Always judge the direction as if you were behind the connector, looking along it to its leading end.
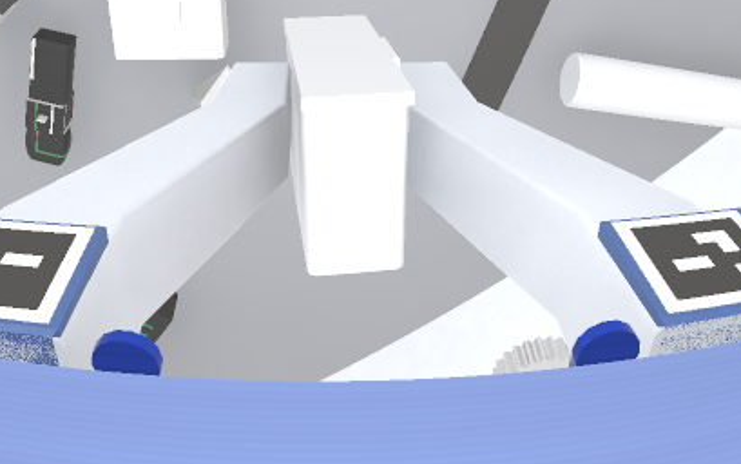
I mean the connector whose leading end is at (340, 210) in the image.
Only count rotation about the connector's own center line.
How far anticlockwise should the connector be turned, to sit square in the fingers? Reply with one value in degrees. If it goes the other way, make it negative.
-6
